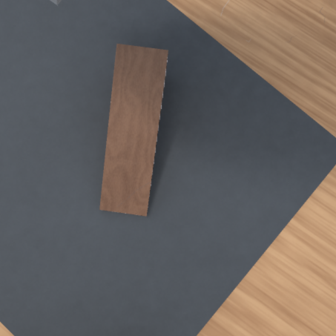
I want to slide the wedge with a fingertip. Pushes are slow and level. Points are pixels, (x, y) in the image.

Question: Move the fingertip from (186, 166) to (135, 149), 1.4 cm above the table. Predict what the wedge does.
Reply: It slides, and turns clockwise by about 25° (seen from above).
